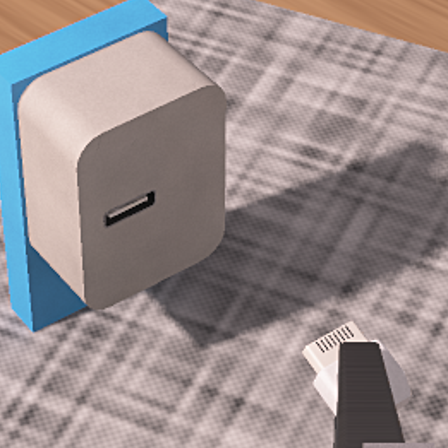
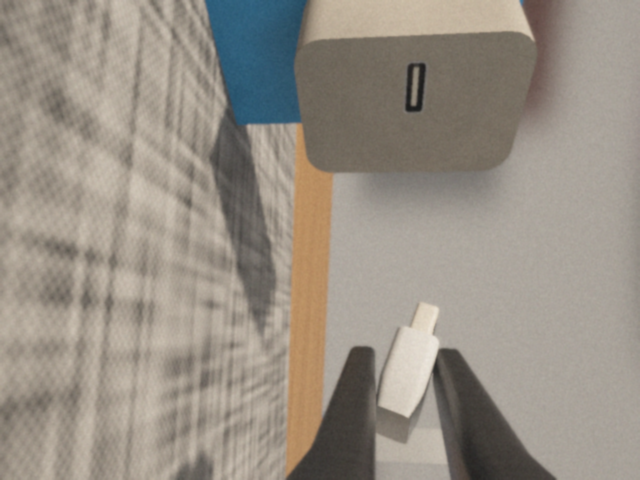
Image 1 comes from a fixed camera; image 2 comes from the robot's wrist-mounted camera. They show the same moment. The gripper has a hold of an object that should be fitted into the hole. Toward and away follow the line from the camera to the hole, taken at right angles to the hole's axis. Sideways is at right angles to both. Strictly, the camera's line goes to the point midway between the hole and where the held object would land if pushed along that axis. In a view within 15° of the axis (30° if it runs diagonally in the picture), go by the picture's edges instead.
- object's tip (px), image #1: (327, 336)
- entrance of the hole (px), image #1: (129, 208)
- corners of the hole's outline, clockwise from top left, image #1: (104, 214), (154, 190), (154, 203), (105, 227)
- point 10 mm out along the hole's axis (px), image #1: (149, 228)
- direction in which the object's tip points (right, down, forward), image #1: [-0.54, -0.75, 0.39]
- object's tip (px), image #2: (425, 322)
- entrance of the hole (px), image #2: (415, 88)
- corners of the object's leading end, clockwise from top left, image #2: (418, 300), (439, 307), (432, 342), (413, 336)
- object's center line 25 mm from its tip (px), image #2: (391, 423)
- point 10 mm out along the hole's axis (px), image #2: (416, 108)
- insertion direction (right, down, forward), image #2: [0.07, -0.77, 0.63]
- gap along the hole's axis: 71.6 mm
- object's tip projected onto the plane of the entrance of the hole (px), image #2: (411, 128)
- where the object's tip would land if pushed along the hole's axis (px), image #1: (172, 188)
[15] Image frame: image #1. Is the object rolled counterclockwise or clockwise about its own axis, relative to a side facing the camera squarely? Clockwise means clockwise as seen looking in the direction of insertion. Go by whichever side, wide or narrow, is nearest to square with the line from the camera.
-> clockwise
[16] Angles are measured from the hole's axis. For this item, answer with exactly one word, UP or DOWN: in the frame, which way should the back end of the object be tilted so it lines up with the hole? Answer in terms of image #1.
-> UP
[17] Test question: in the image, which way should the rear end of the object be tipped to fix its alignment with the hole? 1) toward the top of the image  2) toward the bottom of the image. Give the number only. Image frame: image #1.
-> 1
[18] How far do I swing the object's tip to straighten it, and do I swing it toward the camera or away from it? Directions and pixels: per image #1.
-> 17°, away from the camera
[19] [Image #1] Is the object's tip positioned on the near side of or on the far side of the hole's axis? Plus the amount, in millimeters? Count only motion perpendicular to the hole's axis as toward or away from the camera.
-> far side, 7.7 mm
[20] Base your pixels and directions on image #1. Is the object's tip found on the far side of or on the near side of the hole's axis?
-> far side
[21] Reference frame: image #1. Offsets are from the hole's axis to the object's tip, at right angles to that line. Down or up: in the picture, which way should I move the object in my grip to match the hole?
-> down
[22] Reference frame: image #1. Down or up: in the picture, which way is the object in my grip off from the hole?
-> up
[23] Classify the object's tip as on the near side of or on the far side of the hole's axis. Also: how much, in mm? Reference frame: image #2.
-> far side, 14.8 mm
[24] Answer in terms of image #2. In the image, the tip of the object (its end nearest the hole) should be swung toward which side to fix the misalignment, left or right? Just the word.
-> left
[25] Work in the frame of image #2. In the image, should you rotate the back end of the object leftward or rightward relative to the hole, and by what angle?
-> Rightward, 19°
